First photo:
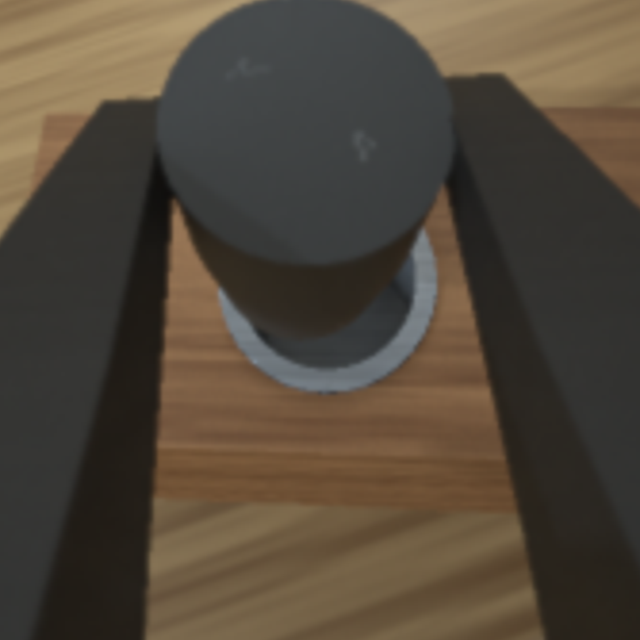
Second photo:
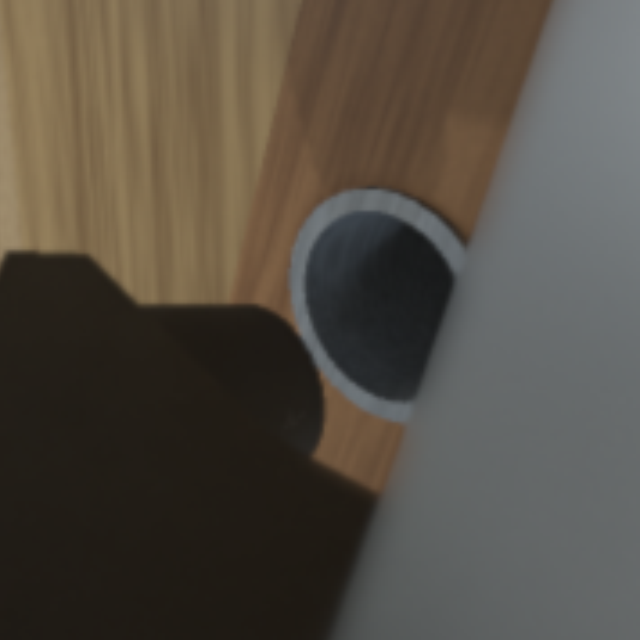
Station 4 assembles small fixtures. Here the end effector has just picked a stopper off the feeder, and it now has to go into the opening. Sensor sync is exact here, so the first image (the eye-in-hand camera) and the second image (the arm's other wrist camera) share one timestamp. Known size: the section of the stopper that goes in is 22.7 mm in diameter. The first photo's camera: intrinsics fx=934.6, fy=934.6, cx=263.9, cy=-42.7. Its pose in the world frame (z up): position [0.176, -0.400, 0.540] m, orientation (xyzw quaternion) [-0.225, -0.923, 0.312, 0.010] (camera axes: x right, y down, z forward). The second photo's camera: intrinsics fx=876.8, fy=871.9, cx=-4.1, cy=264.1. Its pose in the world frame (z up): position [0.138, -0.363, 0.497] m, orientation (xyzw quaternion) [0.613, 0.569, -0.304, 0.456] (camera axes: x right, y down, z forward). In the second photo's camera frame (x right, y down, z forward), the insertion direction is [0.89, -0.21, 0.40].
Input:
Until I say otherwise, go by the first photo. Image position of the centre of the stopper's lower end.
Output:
(299, 252)

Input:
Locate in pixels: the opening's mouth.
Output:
(325, 273)

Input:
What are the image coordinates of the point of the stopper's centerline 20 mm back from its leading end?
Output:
(302, 180)

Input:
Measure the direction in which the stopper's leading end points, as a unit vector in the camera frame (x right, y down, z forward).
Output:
[0.02, 0.59, 0.81]

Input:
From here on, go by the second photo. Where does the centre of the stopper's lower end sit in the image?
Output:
(256, 388)

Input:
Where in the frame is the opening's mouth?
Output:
(378, 307)

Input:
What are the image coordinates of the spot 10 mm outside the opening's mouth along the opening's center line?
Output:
(315, 327)

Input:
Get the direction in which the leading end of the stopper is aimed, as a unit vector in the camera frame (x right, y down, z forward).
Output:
[0.89, -0.12, 0.45]

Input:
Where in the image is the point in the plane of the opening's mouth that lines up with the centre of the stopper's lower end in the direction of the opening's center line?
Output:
(404, 337)

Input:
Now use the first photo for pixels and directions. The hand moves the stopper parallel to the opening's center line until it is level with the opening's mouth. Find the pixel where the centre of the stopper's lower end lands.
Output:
(315, 308)

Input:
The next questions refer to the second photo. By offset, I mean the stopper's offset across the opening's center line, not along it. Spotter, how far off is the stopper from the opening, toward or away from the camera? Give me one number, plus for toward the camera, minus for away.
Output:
+2 mm

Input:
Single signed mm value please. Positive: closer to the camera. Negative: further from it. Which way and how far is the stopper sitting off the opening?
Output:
2

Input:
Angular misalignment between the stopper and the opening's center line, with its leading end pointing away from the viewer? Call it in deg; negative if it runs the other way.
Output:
4

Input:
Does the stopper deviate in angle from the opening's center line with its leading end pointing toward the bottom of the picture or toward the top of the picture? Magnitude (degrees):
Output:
down, 4°

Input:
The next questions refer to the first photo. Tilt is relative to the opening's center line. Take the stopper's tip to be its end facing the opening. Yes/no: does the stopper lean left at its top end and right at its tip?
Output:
no

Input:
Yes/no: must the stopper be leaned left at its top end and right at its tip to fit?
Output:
yes
